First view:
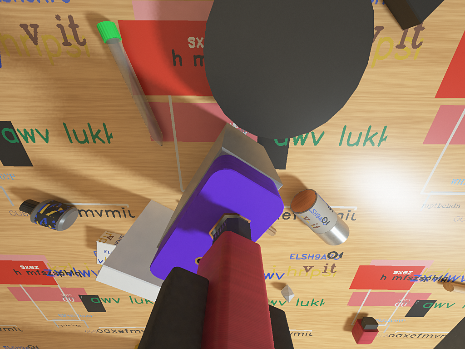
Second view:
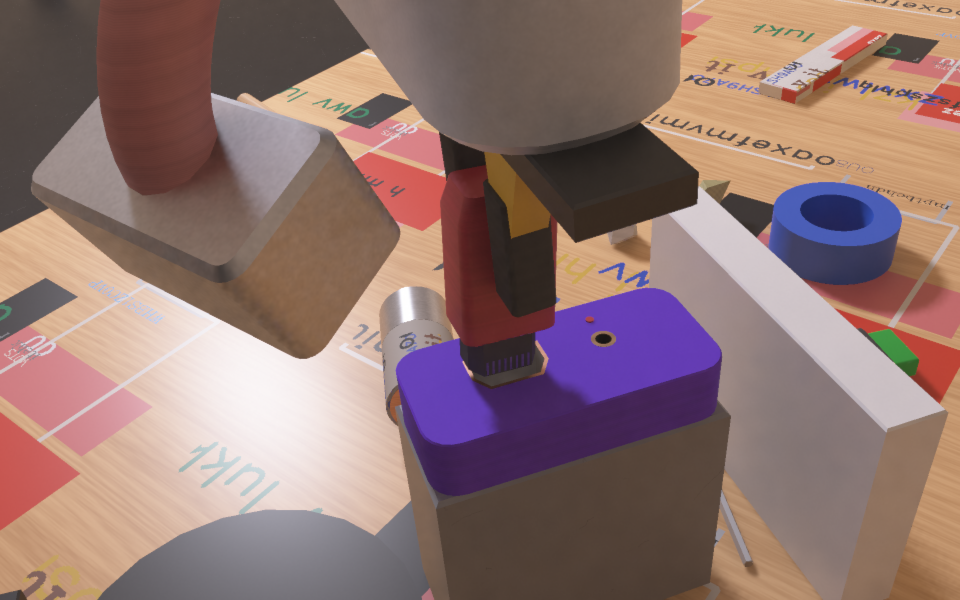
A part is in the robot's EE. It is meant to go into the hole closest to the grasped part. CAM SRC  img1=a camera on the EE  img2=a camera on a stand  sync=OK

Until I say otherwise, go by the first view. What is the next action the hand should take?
Tilt the part's back end 3.5 degrees nearer to the camera, pivoting on its tip. Move the part 1 mm to the left and 1 mm further from the camera. Then guide it straight in.

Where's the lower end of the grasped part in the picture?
(229, 230)

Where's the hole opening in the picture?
(227, 229)

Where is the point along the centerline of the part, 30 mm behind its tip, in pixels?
(226, 314)

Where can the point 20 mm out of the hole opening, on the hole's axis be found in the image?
(225, 271)

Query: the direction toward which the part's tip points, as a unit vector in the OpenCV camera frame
[0.02, -0.48, 0.88]

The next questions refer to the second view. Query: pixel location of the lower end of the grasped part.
(500, 359)

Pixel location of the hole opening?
(508, 366)

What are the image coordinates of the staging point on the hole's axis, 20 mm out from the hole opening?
(503, 296)

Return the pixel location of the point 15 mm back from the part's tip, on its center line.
(499, 305)

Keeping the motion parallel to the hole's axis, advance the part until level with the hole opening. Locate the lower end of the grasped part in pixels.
(501, 367)

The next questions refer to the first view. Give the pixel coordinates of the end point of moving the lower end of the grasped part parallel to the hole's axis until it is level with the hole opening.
(229, 226)
